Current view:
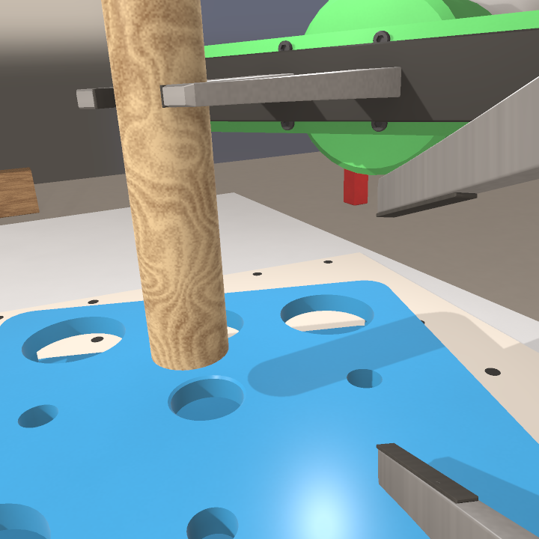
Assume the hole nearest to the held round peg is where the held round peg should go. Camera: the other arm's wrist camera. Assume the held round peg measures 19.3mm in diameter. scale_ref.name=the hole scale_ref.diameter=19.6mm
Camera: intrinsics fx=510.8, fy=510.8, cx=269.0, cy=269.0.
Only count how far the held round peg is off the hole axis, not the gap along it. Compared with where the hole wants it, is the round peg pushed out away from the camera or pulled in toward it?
Pulled in

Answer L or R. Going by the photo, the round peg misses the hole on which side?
L

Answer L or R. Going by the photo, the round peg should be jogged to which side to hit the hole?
R

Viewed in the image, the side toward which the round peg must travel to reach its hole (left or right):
Right
